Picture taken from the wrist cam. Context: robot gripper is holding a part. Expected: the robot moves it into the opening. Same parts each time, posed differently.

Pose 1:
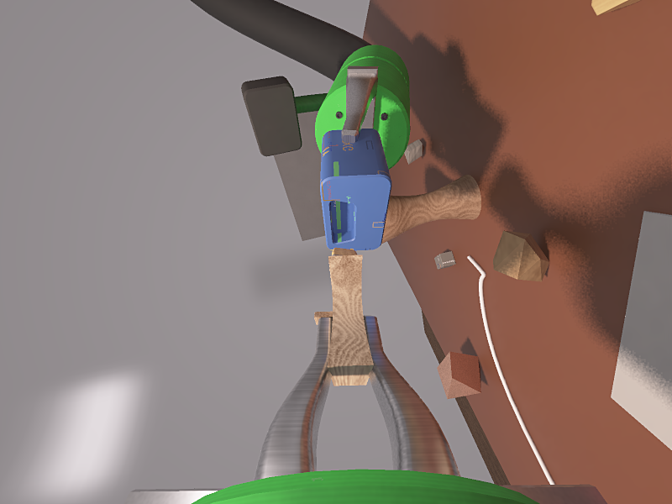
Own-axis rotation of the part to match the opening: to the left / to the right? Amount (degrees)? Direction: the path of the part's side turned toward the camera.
0°
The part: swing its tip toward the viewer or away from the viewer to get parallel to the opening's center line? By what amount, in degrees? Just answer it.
0°
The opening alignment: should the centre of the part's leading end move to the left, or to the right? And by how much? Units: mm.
0.0 mm
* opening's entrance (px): (343, 224)
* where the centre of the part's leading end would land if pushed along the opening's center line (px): (343, 224)

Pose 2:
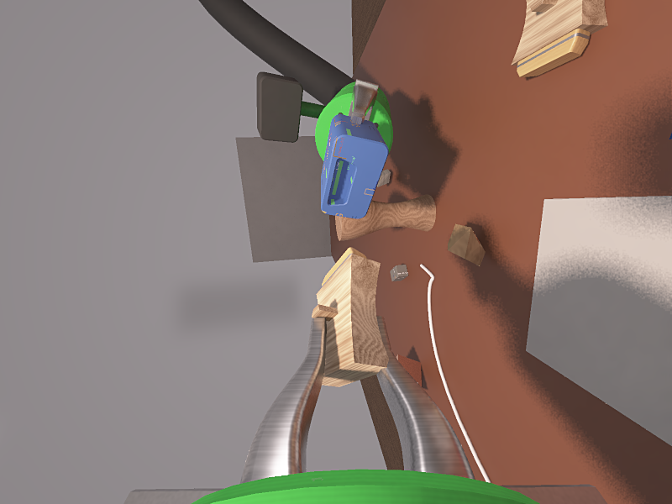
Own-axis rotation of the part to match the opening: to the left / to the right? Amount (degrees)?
left, 13°
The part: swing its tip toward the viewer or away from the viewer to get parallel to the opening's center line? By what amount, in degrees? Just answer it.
away, 7°
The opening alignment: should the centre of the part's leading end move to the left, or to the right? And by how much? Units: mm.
right, 3.6 mm
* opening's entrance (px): (341, 185)
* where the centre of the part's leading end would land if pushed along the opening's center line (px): (337, 197)

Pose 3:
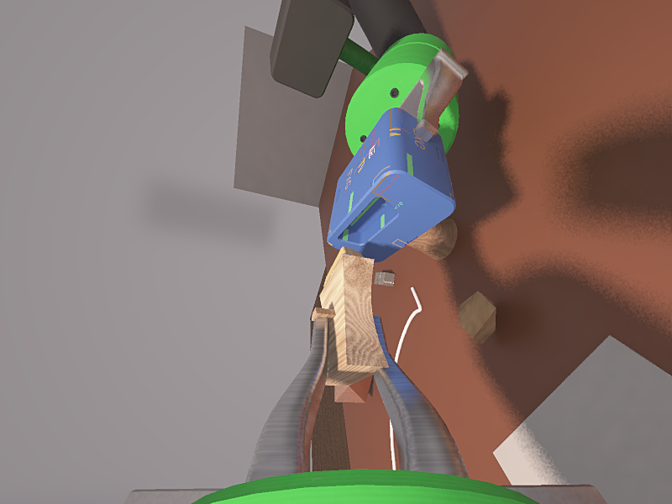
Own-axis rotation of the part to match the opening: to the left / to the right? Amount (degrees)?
right, 11°
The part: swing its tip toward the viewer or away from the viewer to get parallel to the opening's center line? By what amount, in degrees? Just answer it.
toward, 4°
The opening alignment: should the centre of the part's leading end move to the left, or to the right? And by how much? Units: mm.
right, 9.4 mm
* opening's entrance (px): (367, 226)
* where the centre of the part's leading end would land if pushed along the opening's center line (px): (345, 246)

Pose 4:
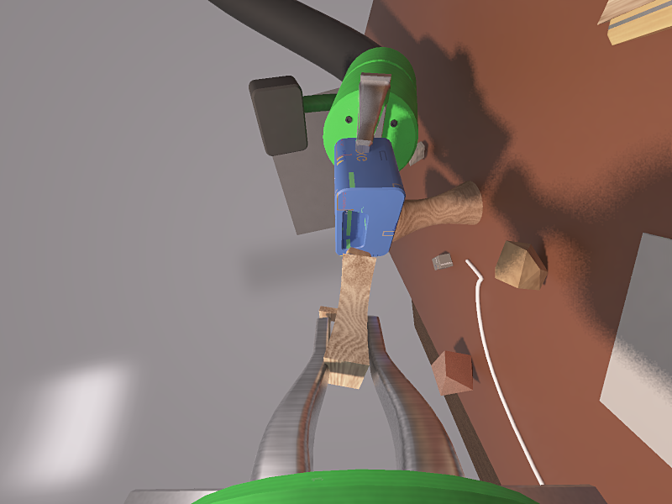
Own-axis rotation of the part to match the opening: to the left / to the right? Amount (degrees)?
left, 1°
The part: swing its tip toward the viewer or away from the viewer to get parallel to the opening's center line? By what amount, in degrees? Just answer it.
toward, 5°
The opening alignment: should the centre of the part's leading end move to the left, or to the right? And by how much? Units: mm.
left, 0.5 mm
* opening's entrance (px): (354, 232)
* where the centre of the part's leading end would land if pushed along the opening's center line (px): (354, 227)

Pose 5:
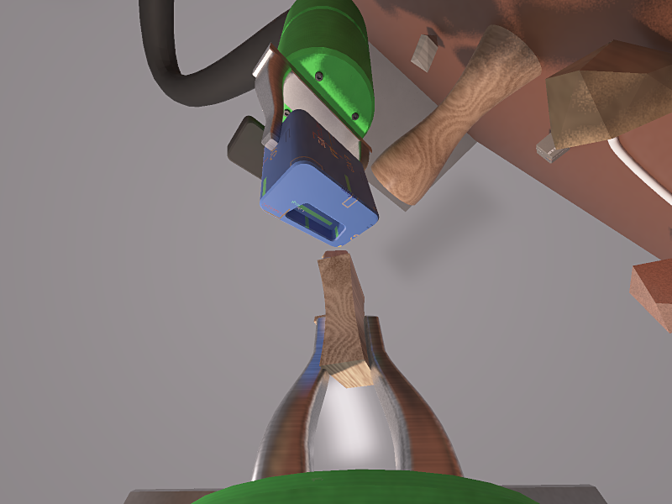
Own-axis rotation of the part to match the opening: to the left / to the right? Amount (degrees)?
left, 30°
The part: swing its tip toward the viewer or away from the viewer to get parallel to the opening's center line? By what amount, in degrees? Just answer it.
toward, 5°
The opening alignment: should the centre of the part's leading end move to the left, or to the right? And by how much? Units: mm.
left, 8.2 mm
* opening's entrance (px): (319, 223)
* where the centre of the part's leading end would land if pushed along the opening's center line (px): (336, 232)

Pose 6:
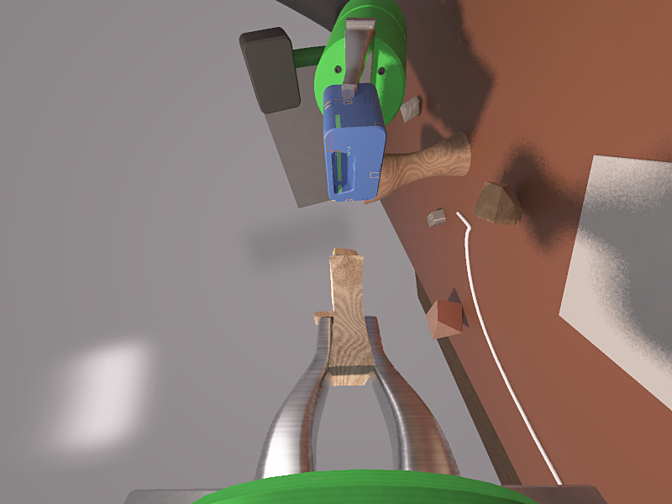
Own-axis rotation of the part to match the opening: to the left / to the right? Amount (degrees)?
left, 2°
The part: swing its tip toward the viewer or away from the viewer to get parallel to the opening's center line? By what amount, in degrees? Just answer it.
toward, 8°
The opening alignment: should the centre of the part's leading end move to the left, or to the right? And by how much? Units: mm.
right, 2.7 mm
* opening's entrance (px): (343, 174)
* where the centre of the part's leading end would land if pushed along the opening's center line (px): (339, 172)

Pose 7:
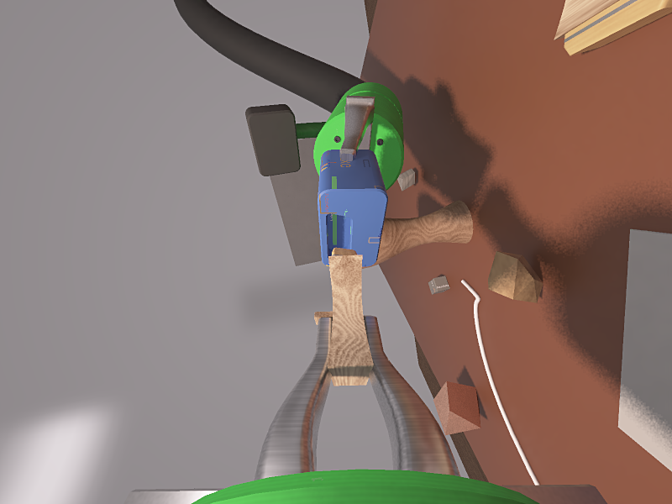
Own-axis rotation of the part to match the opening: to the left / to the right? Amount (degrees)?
right, 2°
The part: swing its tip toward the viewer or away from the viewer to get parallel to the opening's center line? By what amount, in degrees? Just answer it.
away, 7°
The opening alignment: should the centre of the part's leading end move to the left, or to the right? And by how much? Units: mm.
left, 2.5 mm
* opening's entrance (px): (339, 238)
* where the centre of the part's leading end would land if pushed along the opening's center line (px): (343, 235)
